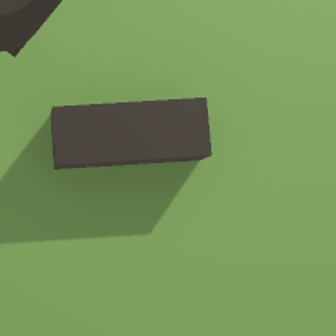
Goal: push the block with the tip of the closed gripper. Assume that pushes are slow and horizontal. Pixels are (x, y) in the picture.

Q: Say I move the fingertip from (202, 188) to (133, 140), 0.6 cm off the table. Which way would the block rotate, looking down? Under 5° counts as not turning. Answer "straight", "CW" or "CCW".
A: CCW
